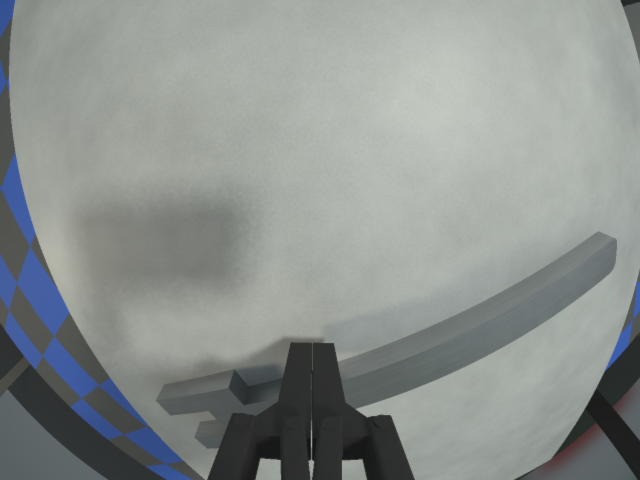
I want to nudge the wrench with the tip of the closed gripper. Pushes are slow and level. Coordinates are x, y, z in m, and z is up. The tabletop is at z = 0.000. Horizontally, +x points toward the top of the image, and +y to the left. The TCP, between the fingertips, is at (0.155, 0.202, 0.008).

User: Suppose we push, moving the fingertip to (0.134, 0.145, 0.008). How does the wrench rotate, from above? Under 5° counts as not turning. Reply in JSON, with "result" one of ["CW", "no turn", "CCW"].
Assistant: {"result": "no turn"}

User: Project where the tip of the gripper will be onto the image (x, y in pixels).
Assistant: (429, 380)

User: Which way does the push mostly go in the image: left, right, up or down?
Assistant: right
